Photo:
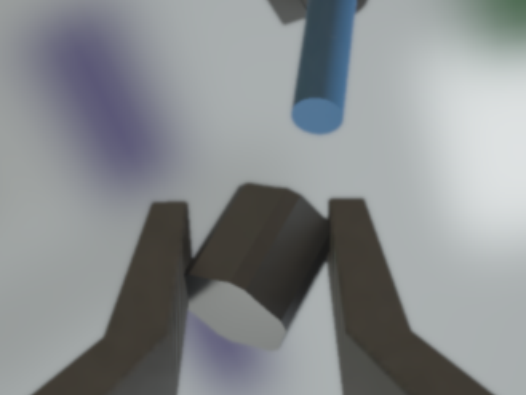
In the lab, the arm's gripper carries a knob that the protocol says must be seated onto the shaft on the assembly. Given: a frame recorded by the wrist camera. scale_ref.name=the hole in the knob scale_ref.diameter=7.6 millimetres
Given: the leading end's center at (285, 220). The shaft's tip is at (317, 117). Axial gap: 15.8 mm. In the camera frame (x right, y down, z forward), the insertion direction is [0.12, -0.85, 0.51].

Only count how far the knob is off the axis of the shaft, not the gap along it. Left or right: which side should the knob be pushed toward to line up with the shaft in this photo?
right
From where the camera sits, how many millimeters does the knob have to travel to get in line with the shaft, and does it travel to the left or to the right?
2 mm, to the right
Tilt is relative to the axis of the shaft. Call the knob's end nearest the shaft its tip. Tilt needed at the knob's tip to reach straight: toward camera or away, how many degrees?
Away, 2°
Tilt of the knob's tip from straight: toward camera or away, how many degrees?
Toward, 2°
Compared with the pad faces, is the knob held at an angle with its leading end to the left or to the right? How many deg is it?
Right, 27°
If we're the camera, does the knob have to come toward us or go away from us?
toward us
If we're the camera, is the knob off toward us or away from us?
away from us
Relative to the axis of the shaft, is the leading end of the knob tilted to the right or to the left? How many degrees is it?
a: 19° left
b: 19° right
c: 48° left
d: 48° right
b
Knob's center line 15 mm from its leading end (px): (232, 311)
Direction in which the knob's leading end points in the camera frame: [0.44, -0.78, 0.45]
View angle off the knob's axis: 59°
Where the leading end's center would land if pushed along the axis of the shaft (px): (298, 129)
